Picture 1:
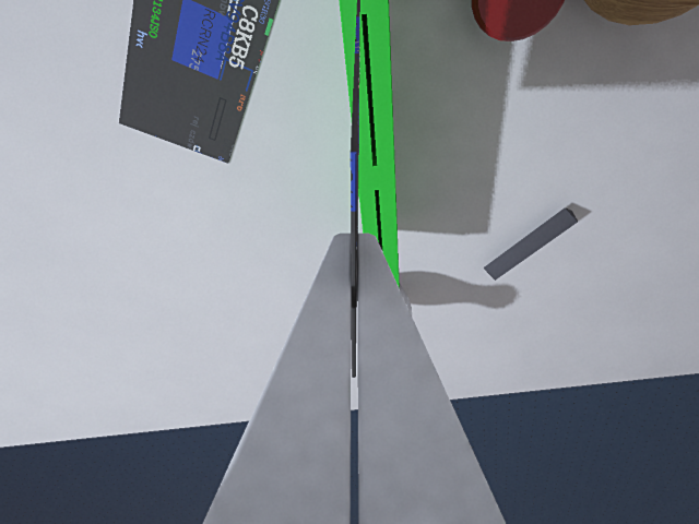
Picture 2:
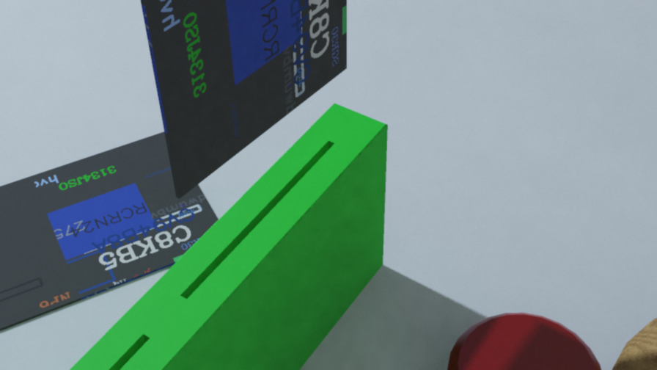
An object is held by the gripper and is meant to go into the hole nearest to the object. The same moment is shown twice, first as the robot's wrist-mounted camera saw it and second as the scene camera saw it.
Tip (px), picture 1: (358, 95)
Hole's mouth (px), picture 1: (370, 98)
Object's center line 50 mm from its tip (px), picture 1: (356, 181)
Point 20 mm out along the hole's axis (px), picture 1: (371, 125)
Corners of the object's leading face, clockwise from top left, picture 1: (356, 5), (360, 5), (358, 167), (356, 167)
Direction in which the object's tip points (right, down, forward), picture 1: [0.02, -0.67, 0.75]
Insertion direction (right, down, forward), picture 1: [0.00, -0.68, 0.73]
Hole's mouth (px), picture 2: (263, 213)
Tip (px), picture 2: (268, 128)
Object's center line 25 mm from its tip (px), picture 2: (260, 30)
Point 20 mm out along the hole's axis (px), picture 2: (256, 146)
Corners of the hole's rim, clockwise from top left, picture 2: (327, 141), (333, 144), (188, 297), (181, 293)
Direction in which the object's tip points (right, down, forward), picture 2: [0.02, 0.73, 0.69]
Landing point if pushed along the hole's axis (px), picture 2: (272, 183)
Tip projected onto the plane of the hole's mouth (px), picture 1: (357, 75)
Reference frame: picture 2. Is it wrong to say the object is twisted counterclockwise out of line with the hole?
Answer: Yes
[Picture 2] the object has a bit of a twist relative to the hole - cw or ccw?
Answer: cw
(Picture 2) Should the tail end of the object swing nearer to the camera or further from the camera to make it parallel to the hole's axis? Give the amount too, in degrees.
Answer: Nearer, 2°
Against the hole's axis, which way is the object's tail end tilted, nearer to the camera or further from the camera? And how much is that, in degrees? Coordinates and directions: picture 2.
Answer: Further, 2°
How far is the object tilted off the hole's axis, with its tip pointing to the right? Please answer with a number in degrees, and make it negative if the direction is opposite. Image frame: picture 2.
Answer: 0
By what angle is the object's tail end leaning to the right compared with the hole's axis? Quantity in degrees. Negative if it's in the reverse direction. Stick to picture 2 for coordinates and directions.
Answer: 0
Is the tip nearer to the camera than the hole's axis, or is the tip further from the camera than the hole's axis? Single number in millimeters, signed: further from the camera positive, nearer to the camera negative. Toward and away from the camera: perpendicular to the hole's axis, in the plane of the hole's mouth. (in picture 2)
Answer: 9
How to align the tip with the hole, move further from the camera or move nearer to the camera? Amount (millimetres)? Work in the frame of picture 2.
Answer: Nearer, 9 mm
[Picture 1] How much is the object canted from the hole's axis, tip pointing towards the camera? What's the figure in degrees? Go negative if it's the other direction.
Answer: -1
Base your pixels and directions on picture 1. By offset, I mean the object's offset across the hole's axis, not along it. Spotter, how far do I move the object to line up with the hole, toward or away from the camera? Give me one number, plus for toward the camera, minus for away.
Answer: -8 mm
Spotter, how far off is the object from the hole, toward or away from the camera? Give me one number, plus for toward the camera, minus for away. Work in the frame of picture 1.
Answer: +8 mm
